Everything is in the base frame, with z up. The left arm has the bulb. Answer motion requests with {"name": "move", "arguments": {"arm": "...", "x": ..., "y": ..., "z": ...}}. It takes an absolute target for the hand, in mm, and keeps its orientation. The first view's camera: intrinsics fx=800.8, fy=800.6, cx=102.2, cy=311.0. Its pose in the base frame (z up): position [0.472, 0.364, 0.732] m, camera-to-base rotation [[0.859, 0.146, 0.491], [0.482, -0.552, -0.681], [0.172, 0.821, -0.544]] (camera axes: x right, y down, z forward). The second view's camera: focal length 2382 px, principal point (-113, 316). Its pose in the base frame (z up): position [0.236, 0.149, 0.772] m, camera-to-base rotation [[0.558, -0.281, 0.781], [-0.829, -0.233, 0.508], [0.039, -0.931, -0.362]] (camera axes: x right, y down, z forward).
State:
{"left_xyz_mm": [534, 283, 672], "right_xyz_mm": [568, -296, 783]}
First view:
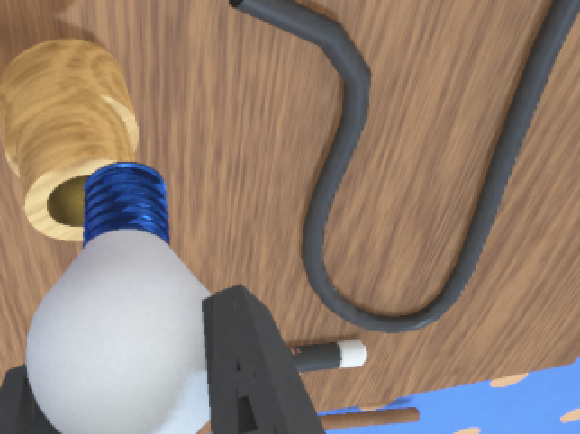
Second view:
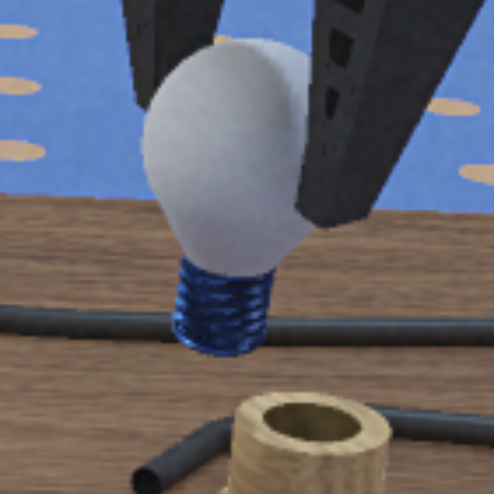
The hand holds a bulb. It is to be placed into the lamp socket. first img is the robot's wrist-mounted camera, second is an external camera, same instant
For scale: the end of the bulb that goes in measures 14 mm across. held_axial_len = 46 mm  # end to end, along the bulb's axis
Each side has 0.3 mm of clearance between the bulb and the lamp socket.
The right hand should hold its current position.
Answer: {"name": "move", "arguments": {"arm": "right", "x": 568, "y": -296, "z": 783}}
